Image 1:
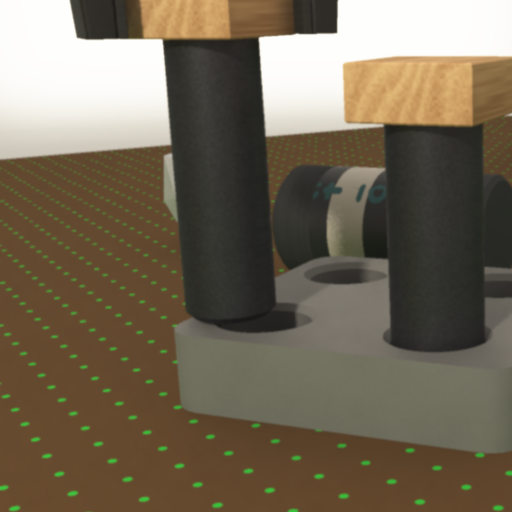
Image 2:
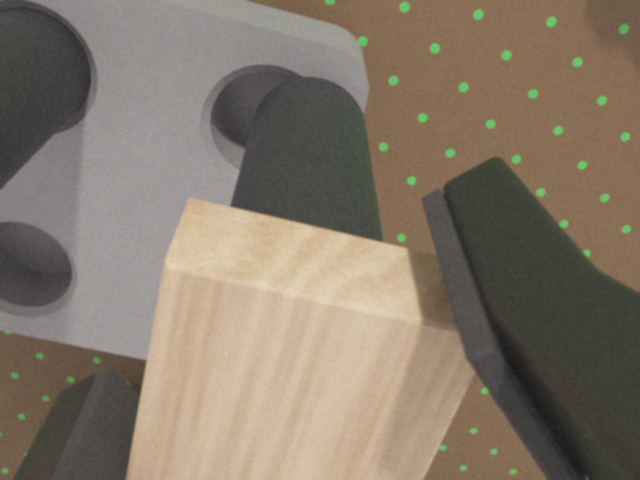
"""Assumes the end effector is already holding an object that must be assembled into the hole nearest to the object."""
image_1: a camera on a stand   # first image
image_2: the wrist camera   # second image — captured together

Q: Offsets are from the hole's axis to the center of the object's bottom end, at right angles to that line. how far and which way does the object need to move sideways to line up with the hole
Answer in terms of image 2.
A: 9.9 mm left
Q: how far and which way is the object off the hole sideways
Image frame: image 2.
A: 9.9 mm right
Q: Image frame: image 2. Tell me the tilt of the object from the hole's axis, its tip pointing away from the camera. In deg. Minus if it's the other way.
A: 0
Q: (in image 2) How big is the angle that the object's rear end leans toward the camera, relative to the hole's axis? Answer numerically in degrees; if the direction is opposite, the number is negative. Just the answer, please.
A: 0
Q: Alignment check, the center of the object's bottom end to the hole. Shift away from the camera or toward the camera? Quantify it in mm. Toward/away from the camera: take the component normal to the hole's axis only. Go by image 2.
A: Away, 1.8 mm
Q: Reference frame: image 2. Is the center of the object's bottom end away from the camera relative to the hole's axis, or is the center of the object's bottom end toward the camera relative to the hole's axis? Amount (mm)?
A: Toward, 1.8 mm
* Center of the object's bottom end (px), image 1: (231, 312)
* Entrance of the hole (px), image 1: (266, 317)
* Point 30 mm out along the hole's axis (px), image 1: (259, 215)
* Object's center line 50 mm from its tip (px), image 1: (218, 140)
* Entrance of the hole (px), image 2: (265, 129)
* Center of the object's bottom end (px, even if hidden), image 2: (309, 130)
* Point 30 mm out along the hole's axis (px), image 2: (254, 183)
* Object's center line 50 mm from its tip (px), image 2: (303, 236)
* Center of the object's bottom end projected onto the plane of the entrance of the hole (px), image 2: (309, 128)
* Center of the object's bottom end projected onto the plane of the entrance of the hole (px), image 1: (232, 316)
